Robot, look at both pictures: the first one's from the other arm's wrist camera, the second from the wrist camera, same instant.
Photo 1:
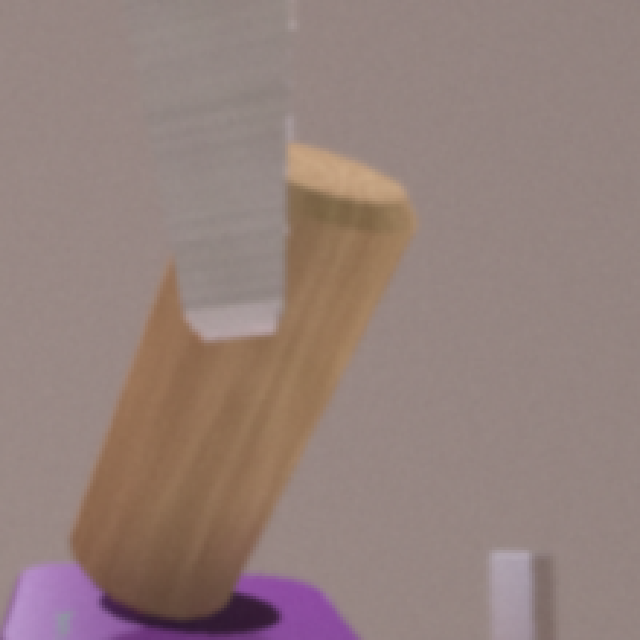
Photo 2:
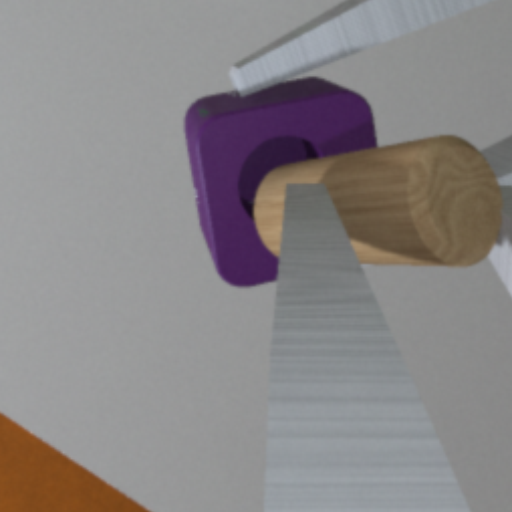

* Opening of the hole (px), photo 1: (188, 606)
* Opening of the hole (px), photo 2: (285, 183)
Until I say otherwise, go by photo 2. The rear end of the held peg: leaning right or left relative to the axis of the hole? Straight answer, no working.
Right
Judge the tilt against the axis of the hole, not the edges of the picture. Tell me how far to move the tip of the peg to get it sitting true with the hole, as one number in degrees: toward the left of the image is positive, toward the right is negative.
-19°
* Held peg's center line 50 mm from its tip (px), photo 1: (317, 170)
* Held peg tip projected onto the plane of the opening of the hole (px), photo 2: (285, 207)
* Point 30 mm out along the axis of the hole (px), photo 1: (203, 358)
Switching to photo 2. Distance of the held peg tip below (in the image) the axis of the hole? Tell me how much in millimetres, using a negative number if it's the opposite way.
5.3
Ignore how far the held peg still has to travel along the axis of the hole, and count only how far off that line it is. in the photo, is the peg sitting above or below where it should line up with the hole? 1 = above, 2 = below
2
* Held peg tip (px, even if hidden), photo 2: (289, 212)
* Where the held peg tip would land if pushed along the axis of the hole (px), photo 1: (143, 602)
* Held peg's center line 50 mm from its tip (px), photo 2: (465, 198)
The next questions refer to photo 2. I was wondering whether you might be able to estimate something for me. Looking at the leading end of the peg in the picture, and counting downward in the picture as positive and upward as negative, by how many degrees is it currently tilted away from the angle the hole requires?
+18°
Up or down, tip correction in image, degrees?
Up 18°
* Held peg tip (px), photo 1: (145, 571)
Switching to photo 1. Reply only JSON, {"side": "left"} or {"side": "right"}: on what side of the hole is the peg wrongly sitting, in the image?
{"side": "left"}
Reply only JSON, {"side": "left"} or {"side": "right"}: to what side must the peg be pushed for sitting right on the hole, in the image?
{"side": "right"}
